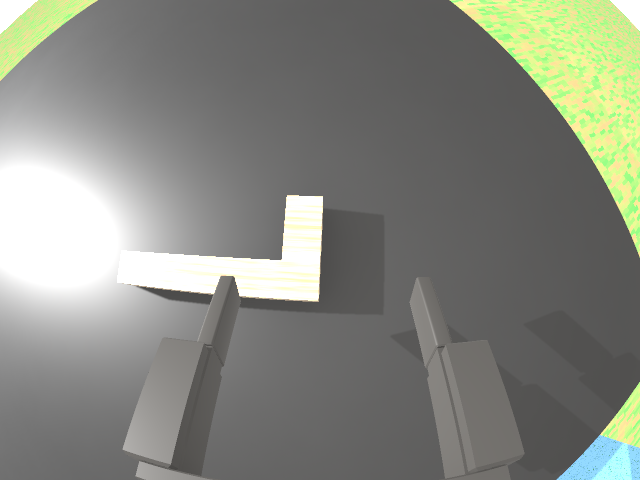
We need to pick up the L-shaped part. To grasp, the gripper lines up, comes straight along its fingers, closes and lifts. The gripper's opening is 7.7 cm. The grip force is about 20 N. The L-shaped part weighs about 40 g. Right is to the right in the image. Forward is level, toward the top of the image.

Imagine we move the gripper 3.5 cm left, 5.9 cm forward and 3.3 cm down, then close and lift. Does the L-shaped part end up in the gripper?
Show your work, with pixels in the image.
Open fingertips: [205, 195] and [330, 193]
Their height above the table: 1.5 cm
Way in: clear.
The fingers overlap it by 1.4 cm from their tips.
Width at the pads: 2.1 cm
Once gripped, the pads press on it head-on.
Weight: about 40 g
Center of mass: [231, 266]
The pads can hold that.
Answer: Yes.

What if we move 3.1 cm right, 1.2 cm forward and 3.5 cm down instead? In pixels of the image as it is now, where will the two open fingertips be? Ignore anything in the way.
[312, 273] and [445, 272]

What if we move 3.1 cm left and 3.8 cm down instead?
[206, 292] and [338, 296]

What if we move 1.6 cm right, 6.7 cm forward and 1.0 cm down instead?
[282, 161] and [425, 164]
